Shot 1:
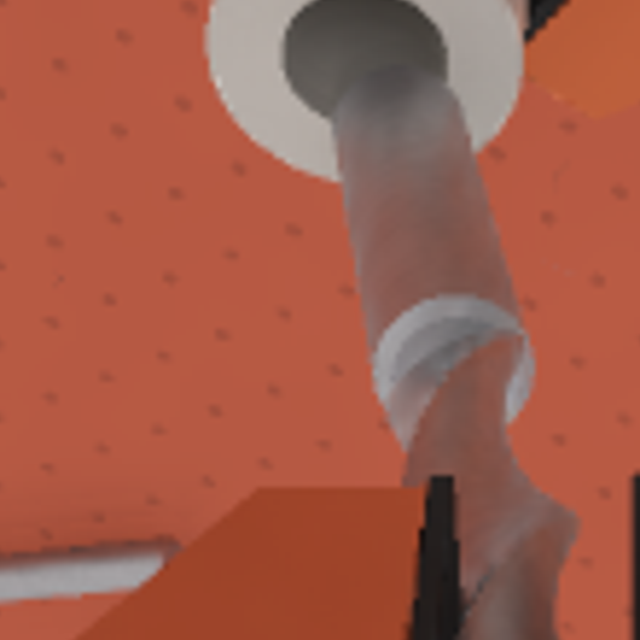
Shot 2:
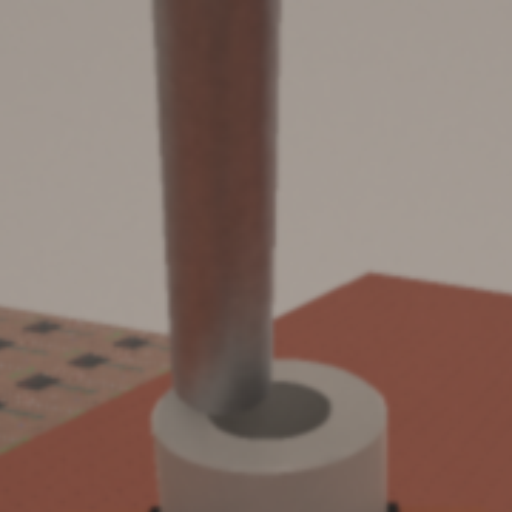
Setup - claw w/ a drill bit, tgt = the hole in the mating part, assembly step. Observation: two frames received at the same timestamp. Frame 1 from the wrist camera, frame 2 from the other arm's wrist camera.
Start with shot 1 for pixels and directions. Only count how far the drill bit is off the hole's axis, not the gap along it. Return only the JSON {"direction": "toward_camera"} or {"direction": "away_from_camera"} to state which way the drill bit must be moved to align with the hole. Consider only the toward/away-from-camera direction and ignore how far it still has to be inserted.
{"direction": "toward_camera"}

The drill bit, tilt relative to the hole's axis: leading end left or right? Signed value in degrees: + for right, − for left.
-6

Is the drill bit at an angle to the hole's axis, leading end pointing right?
no

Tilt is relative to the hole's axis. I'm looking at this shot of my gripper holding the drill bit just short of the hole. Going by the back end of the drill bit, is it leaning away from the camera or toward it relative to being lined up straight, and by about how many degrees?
Toward the camera, 18°

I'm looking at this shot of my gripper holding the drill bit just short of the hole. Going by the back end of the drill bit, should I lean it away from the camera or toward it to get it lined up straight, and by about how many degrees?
Away from the camera, 18°

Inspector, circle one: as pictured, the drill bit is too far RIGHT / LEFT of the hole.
Right

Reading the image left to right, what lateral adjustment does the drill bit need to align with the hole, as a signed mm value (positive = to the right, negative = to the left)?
-2.5 mm
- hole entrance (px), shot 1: [365, 60]
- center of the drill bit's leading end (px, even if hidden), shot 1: [398, 126]
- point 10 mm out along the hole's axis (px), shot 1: [355, 154]
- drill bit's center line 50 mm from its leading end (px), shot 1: [473, 454]
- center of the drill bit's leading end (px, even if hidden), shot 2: [222, 386]
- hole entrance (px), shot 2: [269, 409]
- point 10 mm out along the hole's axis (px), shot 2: [264, 300]
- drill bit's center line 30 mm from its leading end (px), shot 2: [218, 81]
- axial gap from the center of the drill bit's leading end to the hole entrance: 1.2 mm
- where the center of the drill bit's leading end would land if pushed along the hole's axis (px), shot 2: [223, 399]
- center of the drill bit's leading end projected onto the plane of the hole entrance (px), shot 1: [399, 114]
